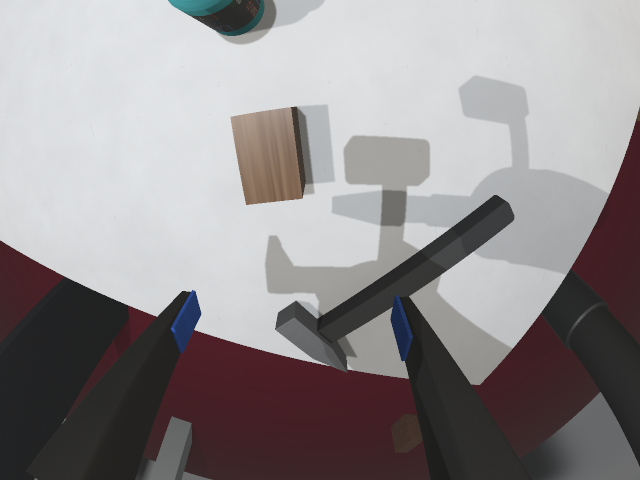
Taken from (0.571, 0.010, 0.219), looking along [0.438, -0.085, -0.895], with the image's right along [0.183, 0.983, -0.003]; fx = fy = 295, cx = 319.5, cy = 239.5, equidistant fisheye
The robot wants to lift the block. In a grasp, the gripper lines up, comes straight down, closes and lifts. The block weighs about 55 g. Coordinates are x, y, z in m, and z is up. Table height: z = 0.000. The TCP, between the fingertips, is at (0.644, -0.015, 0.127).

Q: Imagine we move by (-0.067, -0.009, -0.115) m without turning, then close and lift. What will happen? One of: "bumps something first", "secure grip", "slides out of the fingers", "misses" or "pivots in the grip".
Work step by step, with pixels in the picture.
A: Open fingertips: (218, 124) and (333, 121)
Their height above the table: 0.013 m
Way in: clear.
The fingers overlap it by 0.031 m from their tips.
Width at the pads: 0.037 m
Once gripped, the pads press on it head-on.
Weight: about 55 g
Center of mass: (272, 152), 0.022 m horizontally from the middle of where it's gripped
The pads can hold that.
Answer: secure grip

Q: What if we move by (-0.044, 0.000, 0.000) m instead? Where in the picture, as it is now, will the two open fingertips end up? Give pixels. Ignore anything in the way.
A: (158, 206) and (384, 207)

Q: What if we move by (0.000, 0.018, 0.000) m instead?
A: (237, 297) and (434, 299)

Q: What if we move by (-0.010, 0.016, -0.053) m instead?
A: (251, 224) and (400, 226)

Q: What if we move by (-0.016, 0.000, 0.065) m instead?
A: (100, 406) and (441, 435)
